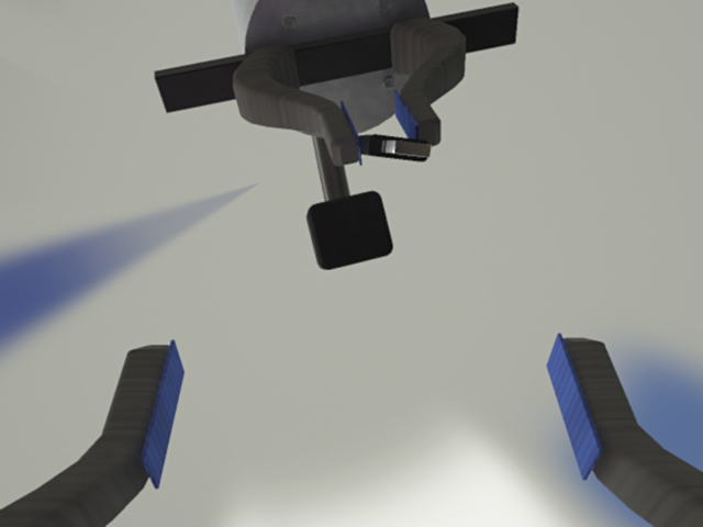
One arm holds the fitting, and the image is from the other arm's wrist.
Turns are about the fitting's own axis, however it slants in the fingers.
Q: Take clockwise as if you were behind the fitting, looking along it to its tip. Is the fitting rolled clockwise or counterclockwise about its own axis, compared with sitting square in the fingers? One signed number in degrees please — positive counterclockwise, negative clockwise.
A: 18
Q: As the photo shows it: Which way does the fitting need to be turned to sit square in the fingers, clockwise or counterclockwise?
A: Counterclockwise
